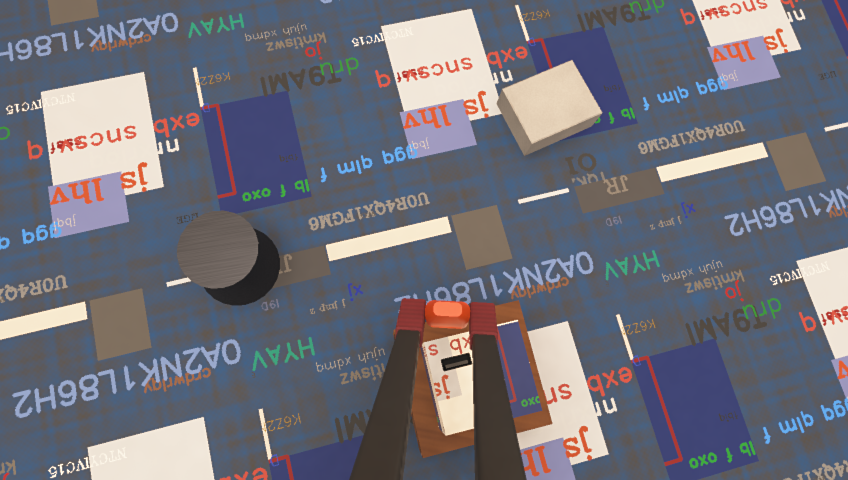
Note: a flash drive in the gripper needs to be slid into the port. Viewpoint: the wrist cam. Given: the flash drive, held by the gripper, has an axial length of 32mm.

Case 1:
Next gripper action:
Tilt the flash drive's rear end 5° right and 3° down in the image, pivoting on its leading end. Twist it 17° counterclockwise, as seen from its rear end. Shift the flash drive 6 mm right and 15 mm down in the image. Then slide it straight in.
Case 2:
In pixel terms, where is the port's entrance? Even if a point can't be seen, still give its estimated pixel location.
(456, 361)
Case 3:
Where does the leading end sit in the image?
(447, 322)
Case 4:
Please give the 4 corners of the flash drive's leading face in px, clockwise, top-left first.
(432, 315), (462, 317), (462, 329), (431, 327)
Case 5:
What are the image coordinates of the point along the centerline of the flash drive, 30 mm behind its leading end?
(447, 310)
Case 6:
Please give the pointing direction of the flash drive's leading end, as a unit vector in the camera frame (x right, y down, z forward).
[0.03, 0.28, 0.96]
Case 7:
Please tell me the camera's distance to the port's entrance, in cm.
25.2 cm
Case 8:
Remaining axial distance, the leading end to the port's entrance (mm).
Can't tell exactly from nearly end-on: about 1 to 27 mm. A side view would help.
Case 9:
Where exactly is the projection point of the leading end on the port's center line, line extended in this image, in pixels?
(462, 360)
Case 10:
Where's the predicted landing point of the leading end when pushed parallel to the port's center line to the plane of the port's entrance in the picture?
(442, 326)
